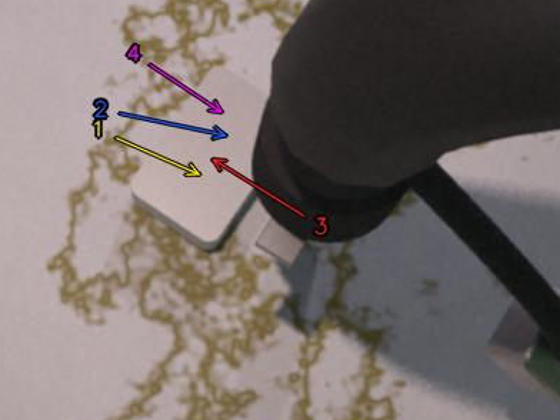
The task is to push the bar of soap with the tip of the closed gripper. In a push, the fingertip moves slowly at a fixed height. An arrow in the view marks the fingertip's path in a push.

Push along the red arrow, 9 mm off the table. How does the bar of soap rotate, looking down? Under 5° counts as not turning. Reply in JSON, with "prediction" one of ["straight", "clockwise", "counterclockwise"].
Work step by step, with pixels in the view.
The push goes from (304, 216) to (213, 159).
In the view, it goes mostly left.
The center of mass is at (213, 157).
The push's line passes through the center of mass.
Pushing left, through the center of mass, slides it with almost no turn.
Answer: {"prediction": "straight"}
